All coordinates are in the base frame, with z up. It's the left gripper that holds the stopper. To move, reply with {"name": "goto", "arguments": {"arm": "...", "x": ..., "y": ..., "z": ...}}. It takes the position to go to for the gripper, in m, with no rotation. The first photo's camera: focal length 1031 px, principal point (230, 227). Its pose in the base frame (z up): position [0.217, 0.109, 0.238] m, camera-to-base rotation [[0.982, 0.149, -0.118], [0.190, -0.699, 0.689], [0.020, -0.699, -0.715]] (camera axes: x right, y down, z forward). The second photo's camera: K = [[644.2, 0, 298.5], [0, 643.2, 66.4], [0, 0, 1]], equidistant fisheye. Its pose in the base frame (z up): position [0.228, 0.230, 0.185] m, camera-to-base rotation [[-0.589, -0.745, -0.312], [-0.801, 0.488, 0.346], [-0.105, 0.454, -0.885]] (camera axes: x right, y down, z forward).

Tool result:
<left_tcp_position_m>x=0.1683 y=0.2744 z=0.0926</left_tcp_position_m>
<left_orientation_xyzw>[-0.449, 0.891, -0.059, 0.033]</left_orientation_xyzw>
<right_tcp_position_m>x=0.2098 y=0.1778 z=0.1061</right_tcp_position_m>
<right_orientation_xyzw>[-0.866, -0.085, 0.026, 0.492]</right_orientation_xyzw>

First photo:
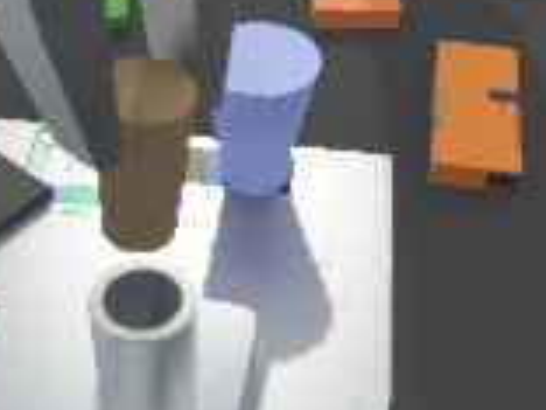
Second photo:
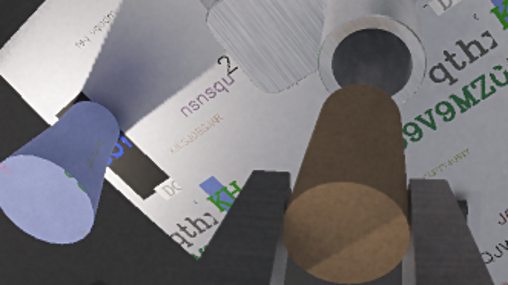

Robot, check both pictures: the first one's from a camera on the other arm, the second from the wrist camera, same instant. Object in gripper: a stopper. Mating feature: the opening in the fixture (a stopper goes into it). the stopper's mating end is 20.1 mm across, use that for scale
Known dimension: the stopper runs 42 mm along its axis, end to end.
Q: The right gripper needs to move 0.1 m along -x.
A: {"name": "goto", "arguments": {"arm": "right", "x": 0.1098, "y": 0.1778, "z": 0.1061}}
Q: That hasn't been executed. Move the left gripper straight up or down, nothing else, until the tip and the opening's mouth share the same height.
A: {"name": "goto", "arguments": {"arm": "left", "x": 0.1683, "y": 0.2744, "z": 0.0703}}
